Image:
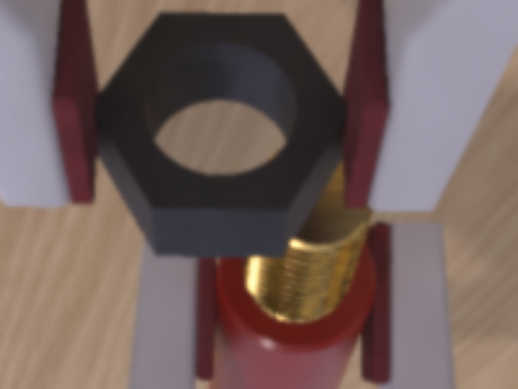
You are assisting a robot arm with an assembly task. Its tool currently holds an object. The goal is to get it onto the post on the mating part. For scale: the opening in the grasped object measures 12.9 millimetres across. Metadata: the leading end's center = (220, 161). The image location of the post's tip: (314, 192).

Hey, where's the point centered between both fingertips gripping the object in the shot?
(220, 154)
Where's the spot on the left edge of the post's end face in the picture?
(255, 184)
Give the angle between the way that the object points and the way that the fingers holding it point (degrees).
0 degrees
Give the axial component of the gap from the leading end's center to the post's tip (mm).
6.4 mm
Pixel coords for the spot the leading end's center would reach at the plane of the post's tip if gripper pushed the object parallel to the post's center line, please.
(218, 189)
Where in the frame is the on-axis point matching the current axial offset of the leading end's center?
(321, 164)
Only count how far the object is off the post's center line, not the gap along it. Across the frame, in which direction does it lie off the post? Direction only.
left
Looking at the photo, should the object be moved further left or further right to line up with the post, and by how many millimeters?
Further right, 9.2 mm
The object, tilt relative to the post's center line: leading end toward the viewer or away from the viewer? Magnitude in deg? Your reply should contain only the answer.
toward, 2 degrees
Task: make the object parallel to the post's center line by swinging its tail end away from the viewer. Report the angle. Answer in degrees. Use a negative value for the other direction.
-2
